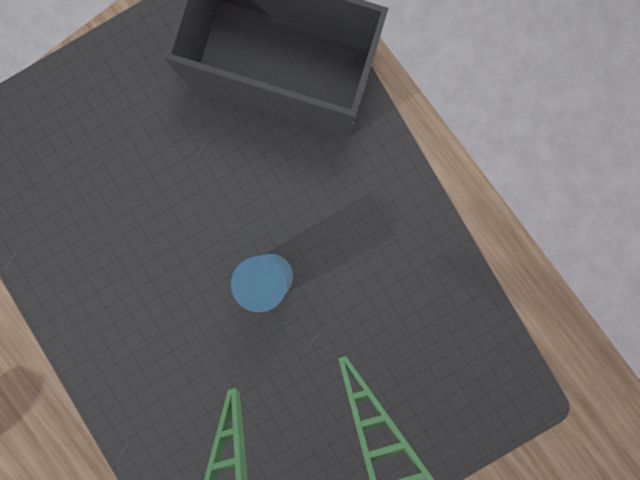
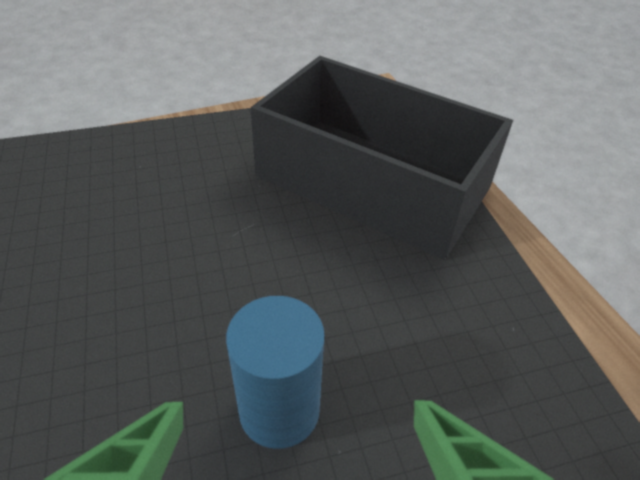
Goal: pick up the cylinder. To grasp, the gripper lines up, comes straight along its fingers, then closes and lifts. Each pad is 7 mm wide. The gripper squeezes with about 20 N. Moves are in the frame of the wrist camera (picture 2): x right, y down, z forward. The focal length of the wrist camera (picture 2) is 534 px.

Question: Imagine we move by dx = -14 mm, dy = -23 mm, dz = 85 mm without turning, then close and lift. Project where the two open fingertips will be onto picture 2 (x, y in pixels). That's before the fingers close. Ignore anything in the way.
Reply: (202, 291) and (345, 291)

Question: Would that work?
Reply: No

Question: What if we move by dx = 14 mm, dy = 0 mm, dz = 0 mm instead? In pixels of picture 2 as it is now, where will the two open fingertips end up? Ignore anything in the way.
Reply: (239, 415) and (470, 414)

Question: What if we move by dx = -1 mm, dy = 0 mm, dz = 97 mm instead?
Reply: (238, 341) and (373, 341)

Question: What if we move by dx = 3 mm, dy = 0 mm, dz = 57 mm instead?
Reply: (233, 362) and (395, 362)
